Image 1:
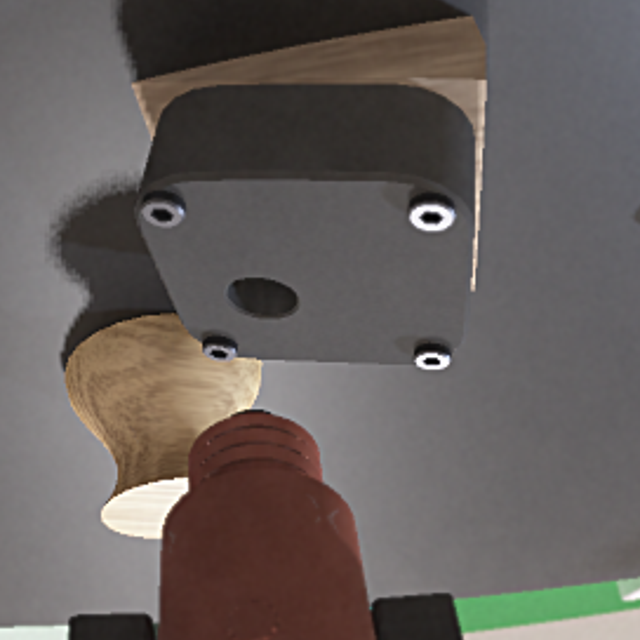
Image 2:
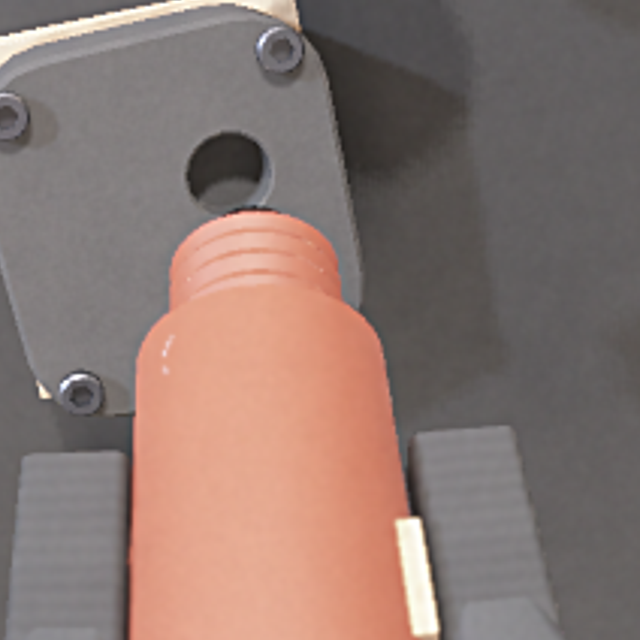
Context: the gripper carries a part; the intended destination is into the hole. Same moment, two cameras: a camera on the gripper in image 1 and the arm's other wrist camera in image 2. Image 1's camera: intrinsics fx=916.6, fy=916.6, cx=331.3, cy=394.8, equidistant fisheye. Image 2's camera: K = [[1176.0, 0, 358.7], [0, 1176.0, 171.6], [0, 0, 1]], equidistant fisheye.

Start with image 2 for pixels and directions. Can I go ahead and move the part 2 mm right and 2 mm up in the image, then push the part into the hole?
No. Swing the part's back end 9 degrees right and 26 degrees up in the image, pivoting on its leading end. Then make that move, and guide it straight in.
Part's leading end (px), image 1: (252, 434)
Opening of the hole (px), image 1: (261, 299)
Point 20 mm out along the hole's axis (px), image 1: (242, 422)
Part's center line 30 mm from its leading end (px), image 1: (263, 611)
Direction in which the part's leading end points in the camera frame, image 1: [-0.10, -0.62, 0.77]
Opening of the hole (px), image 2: (230, 176)
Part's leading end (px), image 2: (252, 237)
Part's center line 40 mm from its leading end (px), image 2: (273, 560)
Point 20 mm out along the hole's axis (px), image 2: (262, 217)
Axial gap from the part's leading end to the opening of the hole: 22 mm
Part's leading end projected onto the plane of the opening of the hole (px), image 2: (218, 189)
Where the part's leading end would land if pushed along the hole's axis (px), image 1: (272, 294)
